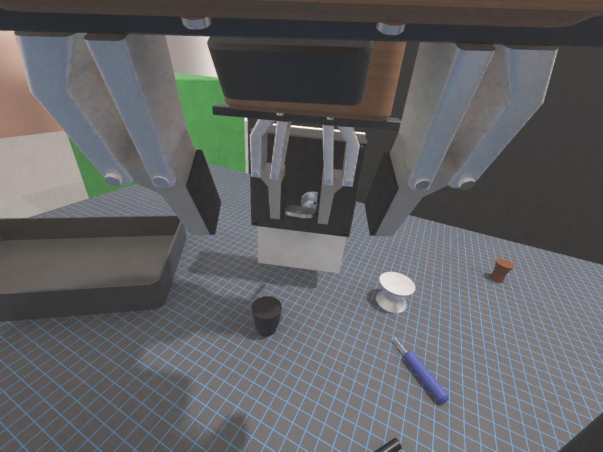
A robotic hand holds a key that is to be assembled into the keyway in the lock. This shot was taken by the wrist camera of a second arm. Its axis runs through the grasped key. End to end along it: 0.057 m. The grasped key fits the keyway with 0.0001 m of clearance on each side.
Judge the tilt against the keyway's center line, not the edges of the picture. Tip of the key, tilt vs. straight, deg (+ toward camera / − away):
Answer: -10.9°
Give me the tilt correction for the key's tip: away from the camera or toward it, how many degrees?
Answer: Toward the camera, 10.9°
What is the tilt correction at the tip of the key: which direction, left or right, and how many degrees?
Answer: Left, 11.4°
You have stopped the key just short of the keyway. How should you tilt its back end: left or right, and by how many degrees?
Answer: Right, 11.4°
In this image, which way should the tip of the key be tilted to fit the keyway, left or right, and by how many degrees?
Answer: Left, 11.4 degrees
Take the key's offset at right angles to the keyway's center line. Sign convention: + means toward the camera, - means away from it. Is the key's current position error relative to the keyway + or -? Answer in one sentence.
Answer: The error is +.
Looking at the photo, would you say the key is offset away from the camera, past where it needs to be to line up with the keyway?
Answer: No
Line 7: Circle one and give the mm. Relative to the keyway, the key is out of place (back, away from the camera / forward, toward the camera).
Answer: Forward, toward the camera, 2 mm
